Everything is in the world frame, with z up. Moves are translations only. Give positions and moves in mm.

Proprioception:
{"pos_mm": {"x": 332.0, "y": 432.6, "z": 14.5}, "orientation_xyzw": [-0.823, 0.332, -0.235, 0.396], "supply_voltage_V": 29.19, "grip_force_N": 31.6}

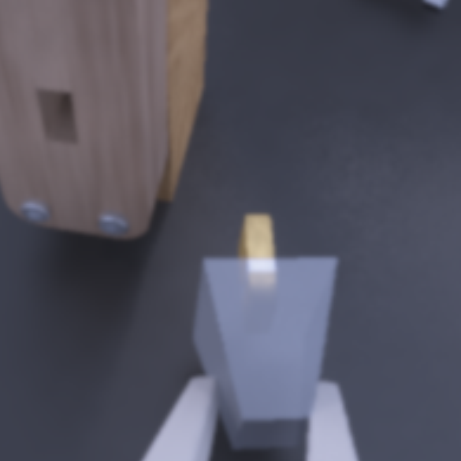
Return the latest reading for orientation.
[-0.823, 0.332, -0.235, 0.396]
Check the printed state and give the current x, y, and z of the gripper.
{"x": 332.0, "y": 432.6, "z": 14.5}
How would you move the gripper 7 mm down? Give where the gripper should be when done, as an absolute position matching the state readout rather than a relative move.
{"x": 332.0, "y": 432.6, "z": 7.5}
